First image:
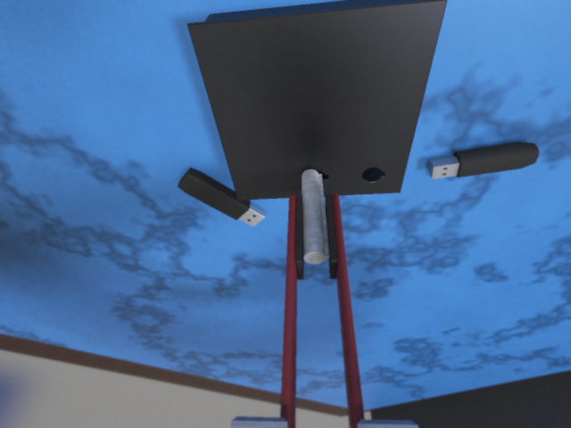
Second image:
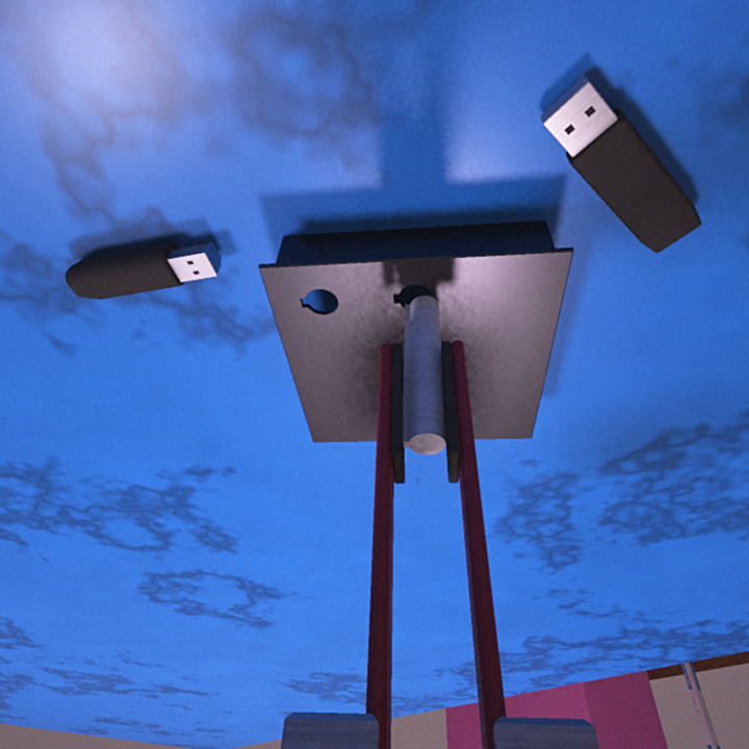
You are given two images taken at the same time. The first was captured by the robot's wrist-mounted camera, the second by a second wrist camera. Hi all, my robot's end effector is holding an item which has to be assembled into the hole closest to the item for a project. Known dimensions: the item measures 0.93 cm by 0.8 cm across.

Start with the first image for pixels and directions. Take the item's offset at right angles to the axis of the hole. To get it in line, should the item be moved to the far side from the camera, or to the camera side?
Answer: To the far side from the camera, 2.4 mm.
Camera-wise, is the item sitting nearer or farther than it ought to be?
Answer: nearer
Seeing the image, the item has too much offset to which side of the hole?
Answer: The left
